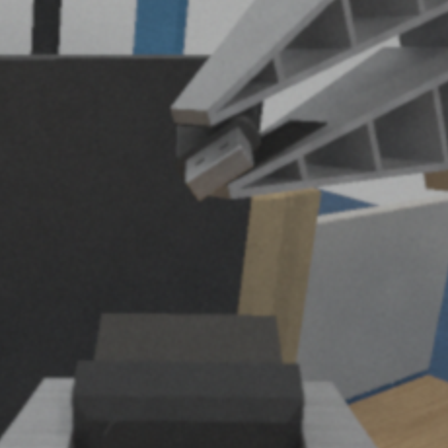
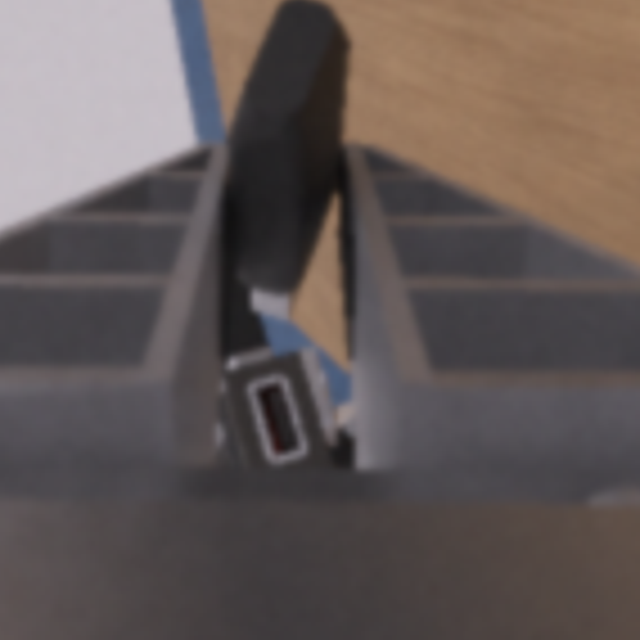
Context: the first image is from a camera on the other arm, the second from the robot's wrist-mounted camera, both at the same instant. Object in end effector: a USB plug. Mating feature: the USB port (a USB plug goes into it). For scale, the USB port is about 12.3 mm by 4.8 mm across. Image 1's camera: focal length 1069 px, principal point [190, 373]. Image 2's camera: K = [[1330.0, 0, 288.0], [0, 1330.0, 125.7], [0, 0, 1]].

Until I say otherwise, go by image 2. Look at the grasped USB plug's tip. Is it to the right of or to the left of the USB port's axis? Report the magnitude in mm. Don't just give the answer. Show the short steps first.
Tip at [288, 270], USB port at [277, 418]
Gap along the axis ≈ 69.5 mm
Pushed straight in, it lands at [286, 448]
Its miss has a component of 8.8 px to the right
Scale that way ≈ 6.14 px/mm
Offset = 8.8 / 6.14 = 1.4 mm
Answer: right, 1.4 mm
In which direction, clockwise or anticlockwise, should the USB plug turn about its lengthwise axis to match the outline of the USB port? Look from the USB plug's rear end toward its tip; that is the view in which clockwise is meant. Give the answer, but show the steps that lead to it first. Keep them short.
Across its tip, its midline runs from [269, 264] to [306, 276]
Matched to the USB port, that would run from [269, 275] to [306, 265]
So it's rolled about 35° clockwise
Answer: anticlockwise
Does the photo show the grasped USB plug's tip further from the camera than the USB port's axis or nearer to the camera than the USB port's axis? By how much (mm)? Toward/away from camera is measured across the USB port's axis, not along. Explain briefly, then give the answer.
Image 2: tip at [288, 270], USB port at [277, 418]
Image 1: tip at [219, 174], USB port at [188, 361]
Let g be the gap along the axis, d the offset away from image 2's camera, and s the offset to the right in image 2
s ≈ 1.4 mm
In image 2 it looks 16.8 mm out along the axis: 0.31 g + 0.95 d - 0.01 s = 16.8
In image 1 it looks 34.1 mm out along the axis: 0.49 g - 0.24 d - 0.84 s = 34.1
Solving: g = 69.5 mm, d = -5.0 mm
Answer: nearer, 5.0 mm
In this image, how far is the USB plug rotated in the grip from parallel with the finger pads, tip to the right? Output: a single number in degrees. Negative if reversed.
0
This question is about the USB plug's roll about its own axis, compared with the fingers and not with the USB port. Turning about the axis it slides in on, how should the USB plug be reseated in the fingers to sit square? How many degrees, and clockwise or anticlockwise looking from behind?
19 degrees anticlockwise
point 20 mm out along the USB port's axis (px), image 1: [189, 292]
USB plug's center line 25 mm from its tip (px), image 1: [217, 132]
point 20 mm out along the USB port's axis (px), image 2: [277, 376]
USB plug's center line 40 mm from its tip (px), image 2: [289, 88]
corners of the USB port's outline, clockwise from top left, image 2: [253, 387], [281, 380], [301, 450], [273, 458]
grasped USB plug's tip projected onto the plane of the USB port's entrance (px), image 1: [230, 362]
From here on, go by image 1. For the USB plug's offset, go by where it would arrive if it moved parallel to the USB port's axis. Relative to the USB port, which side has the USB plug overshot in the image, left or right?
Right
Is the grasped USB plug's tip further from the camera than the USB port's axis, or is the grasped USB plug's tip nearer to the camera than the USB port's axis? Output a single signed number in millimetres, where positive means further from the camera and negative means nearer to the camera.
0.2
